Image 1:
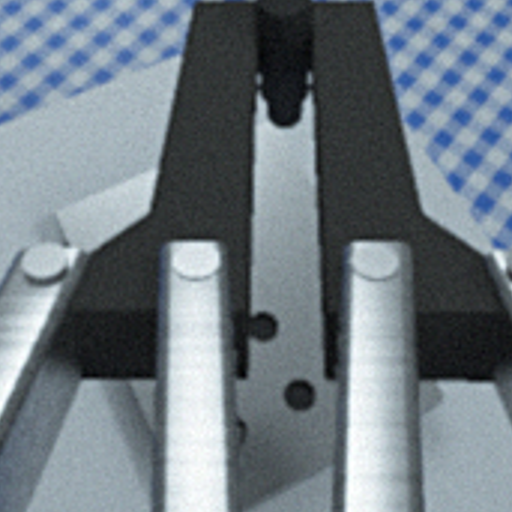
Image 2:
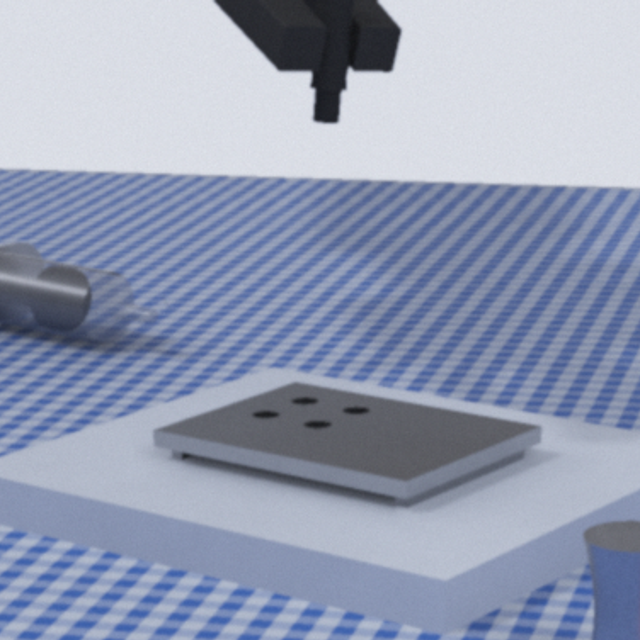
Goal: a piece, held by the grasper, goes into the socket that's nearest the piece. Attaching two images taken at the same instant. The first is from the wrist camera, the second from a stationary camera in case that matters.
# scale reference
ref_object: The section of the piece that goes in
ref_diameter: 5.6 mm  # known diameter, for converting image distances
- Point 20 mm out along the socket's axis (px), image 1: (269, 278)
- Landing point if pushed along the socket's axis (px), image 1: (261, 306)

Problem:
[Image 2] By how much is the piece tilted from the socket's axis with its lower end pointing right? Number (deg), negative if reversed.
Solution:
-4

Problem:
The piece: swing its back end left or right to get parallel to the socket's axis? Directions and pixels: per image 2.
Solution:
Left
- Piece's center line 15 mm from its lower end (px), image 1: (284, 52)
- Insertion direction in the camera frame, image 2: [0.02, 0.94, 0.34]
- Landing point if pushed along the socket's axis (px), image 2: (326, 428)
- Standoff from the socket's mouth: 0.0655 m
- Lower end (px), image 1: (284, 114)
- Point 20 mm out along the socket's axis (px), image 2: (317, 334)
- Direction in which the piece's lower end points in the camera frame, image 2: [-0.06, 0.94, 0.35]

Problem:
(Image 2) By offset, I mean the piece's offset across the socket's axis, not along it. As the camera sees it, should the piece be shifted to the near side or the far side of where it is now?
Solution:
the far side

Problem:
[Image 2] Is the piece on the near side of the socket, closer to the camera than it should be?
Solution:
Yes
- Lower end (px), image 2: (325, 121)
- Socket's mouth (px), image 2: (317, 424)

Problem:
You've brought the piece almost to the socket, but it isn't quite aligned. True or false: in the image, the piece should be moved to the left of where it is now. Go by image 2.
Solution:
True

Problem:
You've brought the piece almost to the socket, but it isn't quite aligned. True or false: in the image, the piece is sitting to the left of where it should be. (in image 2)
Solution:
False
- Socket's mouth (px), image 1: (263, 326)

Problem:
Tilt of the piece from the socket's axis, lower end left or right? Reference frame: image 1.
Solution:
Right

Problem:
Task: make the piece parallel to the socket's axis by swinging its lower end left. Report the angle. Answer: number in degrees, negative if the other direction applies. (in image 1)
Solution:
+4
